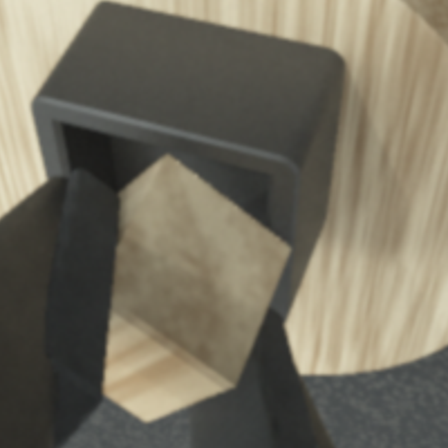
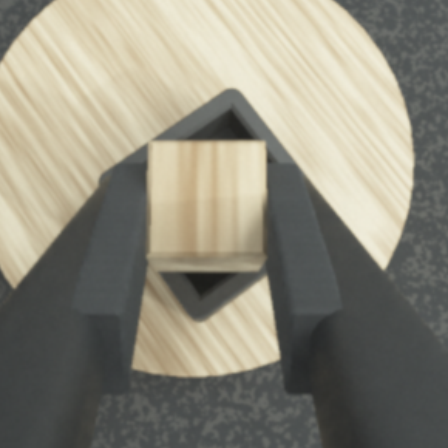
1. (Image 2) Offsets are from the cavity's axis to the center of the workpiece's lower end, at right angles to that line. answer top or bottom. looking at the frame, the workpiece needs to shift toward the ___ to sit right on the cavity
top
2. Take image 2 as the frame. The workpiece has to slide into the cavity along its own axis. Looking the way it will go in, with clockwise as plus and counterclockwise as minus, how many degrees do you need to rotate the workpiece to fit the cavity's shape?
-36°
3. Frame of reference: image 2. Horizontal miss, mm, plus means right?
-1.7 mm
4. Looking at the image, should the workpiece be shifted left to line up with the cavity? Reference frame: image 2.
No
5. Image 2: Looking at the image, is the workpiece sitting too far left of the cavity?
Yes
